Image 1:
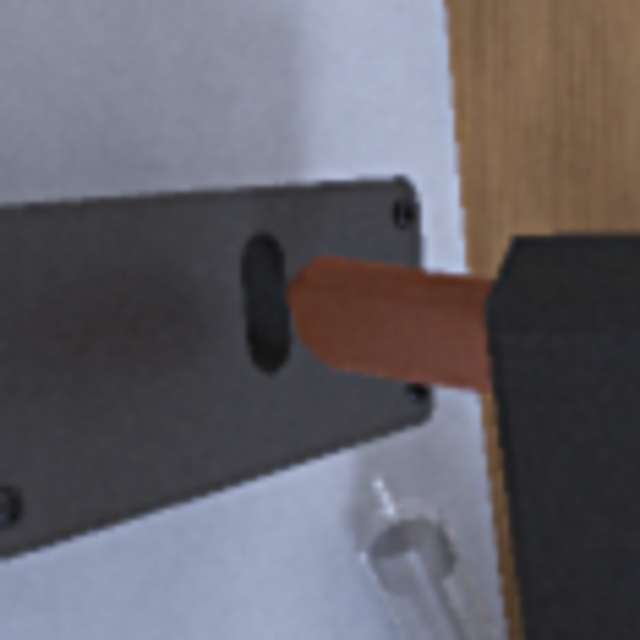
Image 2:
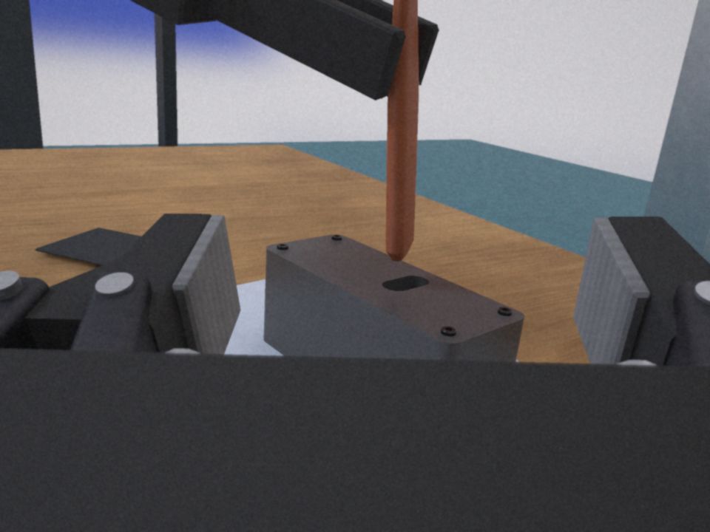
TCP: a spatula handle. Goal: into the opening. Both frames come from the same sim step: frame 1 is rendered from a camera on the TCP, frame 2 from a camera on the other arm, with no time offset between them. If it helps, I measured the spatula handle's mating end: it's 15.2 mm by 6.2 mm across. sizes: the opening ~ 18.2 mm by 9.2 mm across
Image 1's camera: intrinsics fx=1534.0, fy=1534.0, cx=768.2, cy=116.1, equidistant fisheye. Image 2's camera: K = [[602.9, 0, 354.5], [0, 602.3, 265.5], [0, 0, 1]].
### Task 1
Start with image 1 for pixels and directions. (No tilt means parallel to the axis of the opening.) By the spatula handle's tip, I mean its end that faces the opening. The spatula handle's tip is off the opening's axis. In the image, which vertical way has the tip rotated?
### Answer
Up

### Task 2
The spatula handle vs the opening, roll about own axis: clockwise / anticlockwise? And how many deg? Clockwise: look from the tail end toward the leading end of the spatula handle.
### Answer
anticlockwise, 27°

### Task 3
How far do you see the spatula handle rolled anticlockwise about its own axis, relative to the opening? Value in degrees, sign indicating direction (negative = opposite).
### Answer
27

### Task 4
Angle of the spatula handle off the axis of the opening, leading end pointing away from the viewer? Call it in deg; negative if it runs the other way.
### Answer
-2

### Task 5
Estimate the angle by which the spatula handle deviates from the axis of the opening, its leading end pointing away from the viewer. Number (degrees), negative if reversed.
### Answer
-2

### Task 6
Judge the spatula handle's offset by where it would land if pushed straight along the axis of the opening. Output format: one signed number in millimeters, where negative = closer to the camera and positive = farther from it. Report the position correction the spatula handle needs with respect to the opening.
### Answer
3.7

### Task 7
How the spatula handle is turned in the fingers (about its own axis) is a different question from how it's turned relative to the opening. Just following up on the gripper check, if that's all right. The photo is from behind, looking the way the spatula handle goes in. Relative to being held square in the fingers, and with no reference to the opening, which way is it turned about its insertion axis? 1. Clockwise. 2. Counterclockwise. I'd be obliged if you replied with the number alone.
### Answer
2

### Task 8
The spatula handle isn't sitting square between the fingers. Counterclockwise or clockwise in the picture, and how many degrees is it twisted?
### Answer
Counterclockwise, 10°

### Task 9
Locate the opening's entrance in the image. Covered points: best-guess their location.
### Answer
[266, 303]

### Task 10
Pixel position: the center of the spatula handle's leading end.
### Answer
[301, 308]

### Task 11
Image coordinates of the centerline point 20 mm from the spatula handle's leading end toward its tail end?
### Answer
[441, 330]

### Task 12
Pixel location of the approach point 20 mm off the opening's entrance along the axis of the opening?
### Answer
[395, 300]

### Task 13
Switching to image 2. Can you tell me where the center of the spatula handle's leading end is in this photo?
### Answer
[399, 255]

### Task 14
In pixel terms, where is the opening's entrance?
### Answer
[405, 283]

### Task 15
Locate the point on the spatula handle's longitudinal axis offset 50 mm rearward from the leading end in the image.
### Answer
[403, 100]

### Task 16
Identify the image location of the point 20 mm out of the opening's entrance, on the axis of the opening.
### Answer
[412, 224]

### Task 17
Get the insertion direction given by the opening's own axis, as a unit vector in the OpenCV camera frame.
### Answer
[-0.08, 0.94, 0.34]

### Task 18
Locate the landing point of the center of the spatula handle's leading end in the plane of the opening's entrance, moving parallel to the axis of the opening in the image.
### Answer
[397, 279]

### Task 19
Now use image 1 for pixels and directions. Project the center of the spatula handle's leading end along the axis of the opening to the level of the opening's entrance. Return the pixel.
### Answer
[248, 309]

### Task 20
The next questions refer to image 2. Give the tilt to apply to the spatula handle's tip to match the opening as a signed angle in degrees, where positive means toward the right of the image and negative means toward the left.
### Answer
-4°

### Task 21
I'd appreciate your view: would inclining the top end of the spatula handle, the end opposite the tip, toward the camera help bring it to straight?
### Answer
No

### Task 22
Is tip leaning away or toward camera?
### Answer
away
